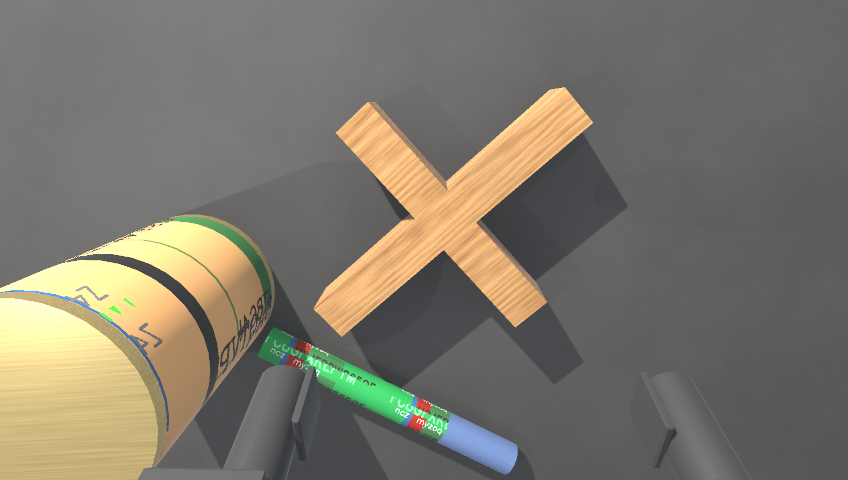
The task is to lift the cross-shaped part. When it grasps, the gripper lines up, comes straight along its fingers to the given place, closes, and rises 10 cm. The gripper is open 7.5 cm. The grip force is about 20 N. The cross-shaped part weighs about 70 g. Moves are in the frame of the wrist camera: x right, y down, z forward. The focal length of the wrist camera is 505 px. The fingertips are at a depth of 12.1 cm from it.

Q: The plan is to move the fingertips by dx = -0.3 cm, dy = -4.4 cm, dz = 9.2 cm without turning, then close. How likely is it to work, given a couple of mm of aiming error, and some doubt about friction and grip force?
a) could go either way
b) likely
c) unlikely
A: c

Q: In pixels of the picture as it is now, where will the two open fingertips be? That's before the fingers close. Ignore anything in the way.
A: (357, 219) and (535, 221)

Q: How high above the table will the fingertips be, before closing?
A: 2.8 cm

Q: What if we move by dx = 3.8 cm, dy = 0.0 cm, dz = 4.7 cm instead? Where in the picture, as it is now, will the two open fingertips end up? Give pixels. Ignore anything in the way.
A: (461, 344) and (689, 348)

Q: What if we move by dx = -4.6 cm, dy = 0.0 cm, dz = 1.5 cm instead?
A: (159, 369) and (437, 374)

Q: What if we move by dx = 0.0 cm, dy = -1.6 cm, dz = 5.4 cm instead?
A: (351, 293) and (568, 296)

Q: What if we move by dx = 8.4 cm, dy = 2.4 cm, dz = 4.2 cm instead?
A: (604, 420) and (840, 425)

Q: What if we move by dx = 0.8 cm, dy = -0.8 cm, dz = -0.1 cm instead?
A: (352, 354) and (671, 359)

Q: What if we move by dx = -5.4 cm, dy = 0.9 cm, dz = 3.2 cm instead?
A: (162, 383) and (409, 387)

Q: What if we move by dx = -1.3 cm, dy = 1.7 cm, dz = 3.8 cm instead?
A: (304, 403) and (542, 408)
